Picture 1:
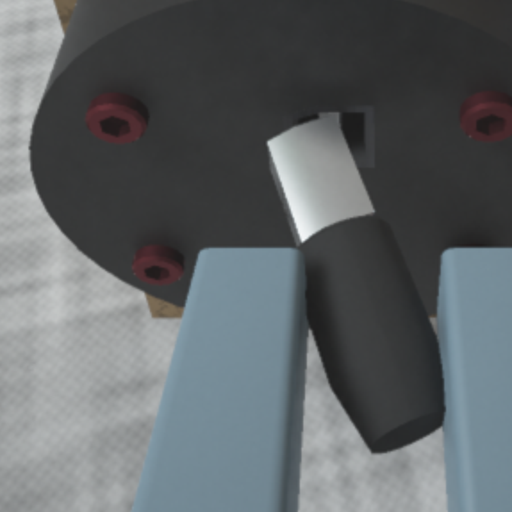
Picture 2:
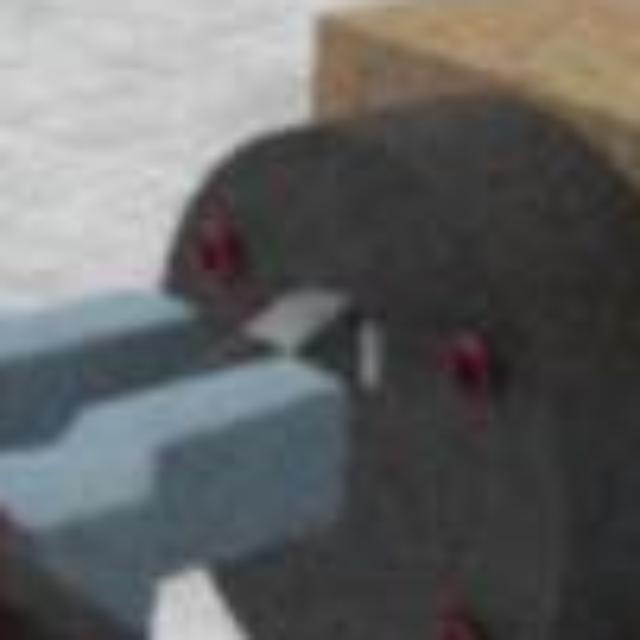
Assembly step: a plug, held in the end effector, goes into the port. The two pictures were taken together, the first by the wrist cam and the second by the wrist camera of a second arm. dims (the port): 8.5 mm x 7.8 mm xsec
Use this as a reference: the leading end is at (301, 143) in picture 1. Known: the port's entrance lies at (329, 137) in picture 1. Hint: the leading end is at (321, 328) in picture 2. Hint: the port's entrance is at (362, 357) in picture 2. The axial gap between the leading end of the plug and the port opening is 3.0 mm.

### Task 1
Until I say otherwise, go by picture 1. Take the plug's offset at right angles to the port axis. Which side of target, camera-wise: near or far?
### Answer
Near.
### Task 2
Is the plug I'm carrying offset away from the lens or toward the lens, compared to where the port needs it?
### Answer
It's offset toward the lens.
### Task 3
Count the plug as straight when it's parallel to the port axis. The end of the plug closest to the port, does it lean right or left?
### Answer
It leans left.
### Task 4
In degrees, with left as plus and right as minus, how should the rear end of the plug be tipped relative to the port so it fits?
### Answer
+22°
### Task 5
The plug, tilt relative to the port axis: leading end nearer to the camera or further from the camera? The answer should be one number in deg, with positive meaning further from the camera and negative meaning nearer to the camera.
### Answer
-7
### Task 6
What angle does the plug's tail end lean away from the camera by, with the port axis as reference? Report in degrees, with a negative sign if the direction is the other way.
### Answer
7
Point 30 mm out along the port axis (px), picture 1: (317, 416)
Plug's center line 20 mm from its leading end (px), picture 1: (368, 321)
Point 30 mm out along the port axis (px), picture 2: (111, 423)
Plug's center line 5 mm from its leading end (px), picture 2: (295, 349)
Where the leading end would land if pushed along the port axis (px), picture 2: (345, 321)
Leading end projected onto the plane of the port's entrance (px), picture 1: (303, 120)
